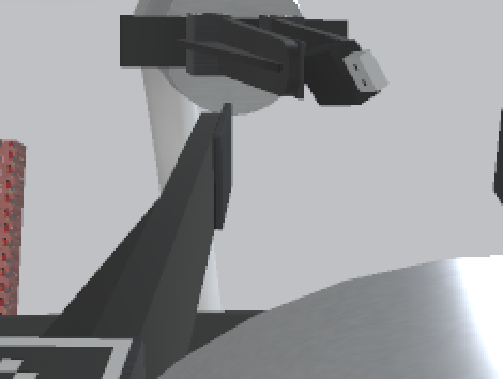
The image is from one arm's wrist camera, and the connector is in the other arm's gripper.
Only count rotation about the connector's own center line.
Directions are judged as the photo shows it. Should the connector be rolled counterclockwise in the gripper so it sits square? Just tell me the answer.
no
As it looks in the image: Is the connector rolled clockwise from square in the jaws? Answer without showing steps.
no
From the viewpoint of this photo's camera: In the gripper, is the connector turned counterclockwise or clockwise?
counterclockwise
